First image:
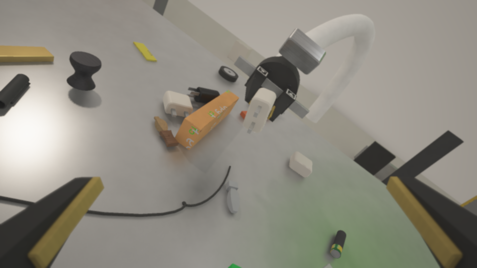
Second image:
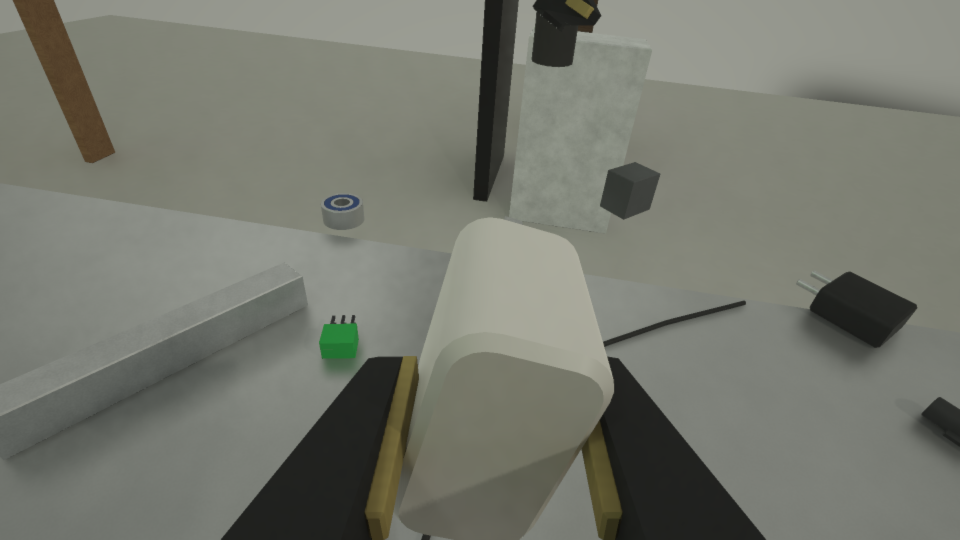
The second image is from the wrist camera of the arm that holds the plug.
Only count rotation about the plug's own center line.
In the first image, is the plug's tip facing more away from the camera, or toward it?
toward

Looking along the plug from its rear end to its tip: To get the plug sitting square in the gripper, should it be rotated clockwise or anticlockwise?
anticlockwise

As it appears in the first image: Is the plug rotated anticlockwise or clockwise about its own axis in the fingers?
anticlockwise

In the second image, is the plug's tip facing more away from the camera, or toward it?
away
